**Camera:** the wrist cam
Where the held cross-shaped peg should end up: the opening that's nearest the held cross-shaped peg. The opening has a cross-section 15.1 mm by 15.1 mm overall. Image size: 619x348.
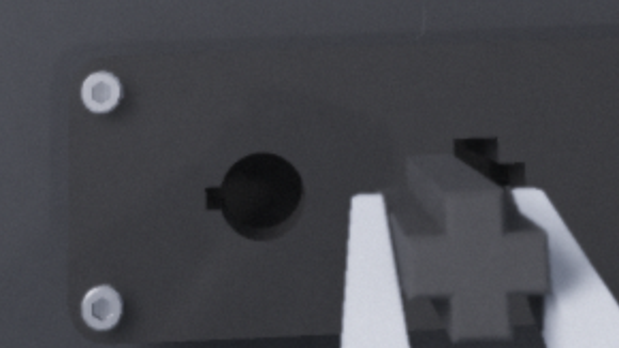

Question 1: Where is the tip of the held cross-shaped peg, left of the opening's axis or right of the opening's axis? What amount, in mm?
11.8 mm left
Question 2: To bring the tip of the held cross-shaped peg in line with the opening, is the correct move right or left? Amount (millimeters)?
11.8 mm right
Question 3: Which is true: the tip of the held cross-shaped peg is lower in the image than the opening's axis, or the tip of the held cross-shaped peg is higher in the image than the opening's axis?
Higher
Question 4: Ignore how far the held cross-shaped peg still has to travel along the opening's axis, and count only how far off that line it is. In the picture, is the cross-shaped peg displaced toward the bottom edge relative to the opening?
No
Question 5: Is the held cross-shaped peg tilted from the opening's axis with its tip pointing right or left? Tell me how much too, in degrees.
1.2° right
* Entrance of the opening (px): [478, 187]
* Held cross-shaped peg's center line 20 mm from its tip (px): [452, 235]
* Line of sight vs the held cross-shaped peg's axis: 10.5°
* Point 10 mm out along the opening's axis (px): [491, 196]
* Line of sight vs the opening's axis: 12.5°
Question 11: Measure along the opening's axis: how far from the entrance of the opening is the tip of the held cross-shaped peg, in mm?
Hard to tell from nearly end-on: about 24 to 44 mm. A side view would settle it.
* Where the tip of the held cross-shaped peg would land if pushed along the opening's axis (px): [403, 182]
